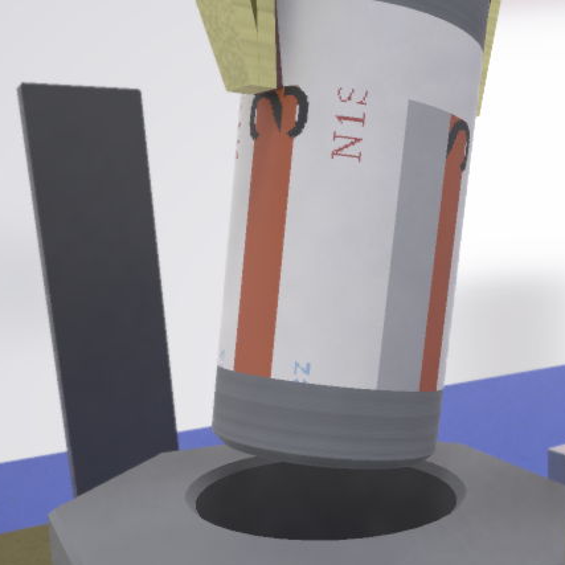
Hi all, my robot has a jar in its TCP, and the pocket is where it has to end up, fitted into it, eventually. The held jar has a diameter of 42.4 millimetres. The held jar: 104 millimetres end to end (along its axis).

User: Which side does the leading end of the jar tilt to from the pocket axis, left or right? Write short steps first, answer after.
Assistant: Leading end at [324, 447]
50 mm back along its center line: [352, 179]
If it were straight, that would be at [322, 174]
The difference has a component of 30.7 px right
At about 5.57 px/mm, that's 30.7 / 5.57 = 5.5 mm
Its tail end leans asin(5.5 / 50) = 6° that way, so its leading end points left
Answer: Left
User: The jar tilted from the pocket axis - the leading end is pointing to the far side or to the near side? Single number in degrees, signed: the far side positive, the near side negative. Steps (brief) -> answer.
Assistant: If it were straight, the jar would be seen about 74° from end-on
It's seen about 80° from end-on
Its tail end leans 80 - 74 = 6° to the far side, so its leading end points to the near side
Answer: -6
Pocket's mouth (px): [328, 486]
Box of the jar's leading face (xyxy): [222, 429, 424, 469]
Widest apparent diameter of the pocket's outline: 261 px
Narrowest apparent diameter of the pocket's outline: 85 px
